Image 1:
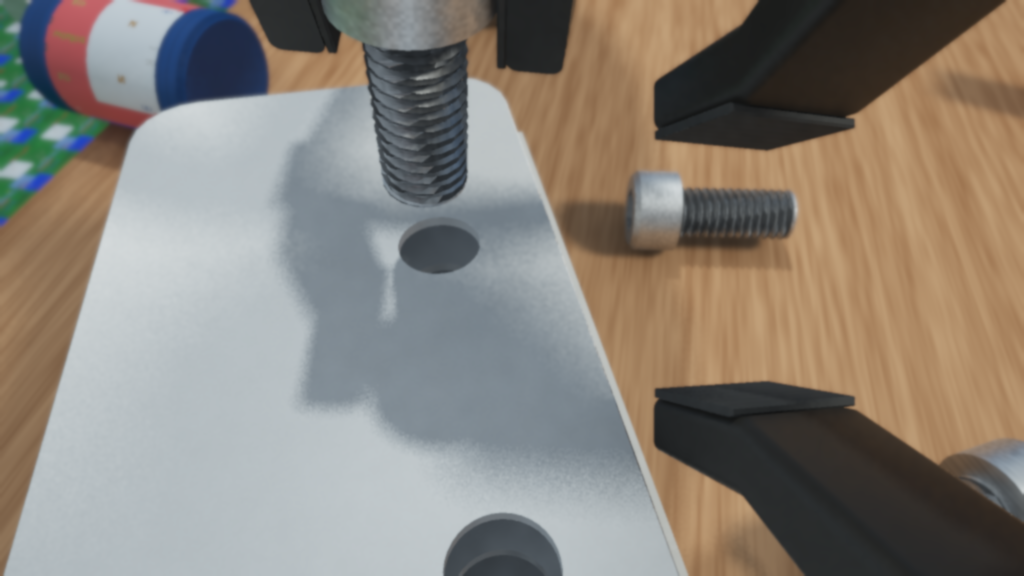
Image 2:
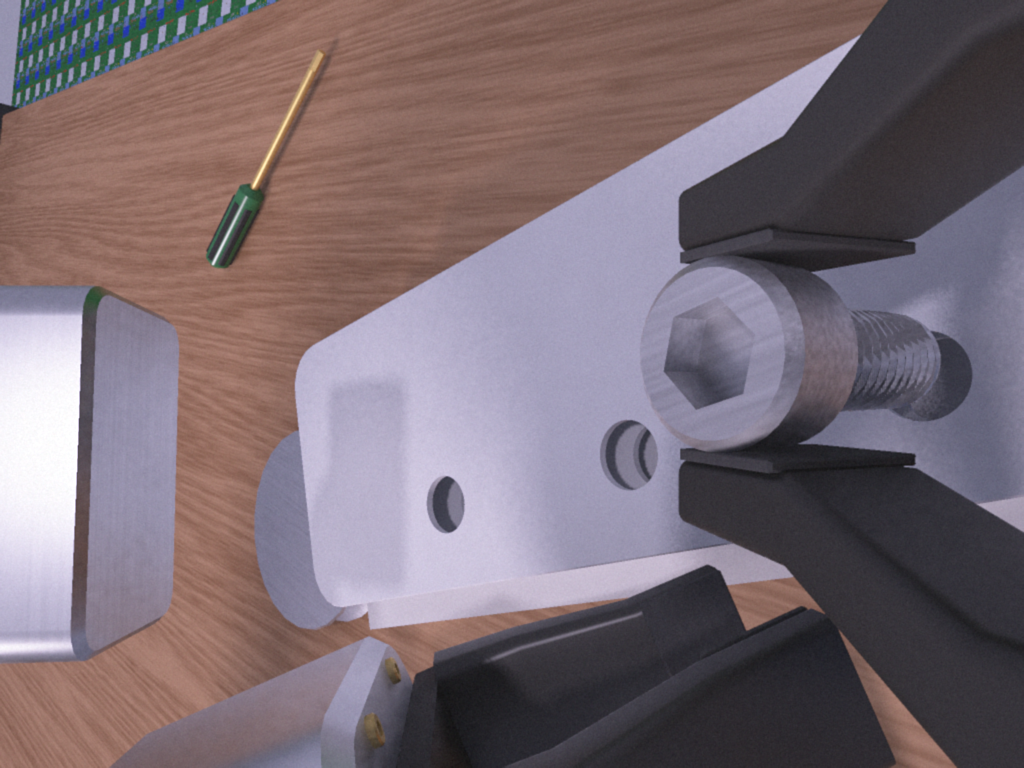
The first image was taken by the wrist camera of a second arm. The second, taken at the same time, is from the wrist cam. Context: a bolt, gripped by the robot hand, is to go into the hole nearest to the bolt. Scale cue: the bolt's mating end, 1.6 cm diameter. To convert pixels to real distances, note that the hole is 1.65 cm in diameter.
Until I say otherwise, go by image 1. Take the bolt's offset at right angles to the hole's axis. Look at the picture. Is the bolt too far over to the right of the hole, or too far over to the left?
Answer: left
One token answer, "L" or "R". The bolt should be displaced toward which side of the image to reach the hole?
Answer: R
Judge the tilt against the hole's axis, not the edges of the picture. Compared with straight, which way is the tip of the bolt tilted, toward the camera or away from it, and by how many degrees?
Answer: Away from the camera, 7°
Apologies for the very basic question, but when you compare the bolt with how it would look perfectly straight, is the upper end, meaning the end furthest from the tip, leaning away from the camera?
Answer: No
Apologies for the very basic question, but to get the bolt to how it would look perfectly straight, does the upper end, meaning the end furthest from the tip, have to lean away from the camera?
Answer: Yes
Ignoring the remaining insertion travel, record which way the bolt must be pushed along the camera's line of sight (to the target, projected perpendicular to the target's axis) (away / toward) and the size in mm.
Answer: Toward, 1 mm
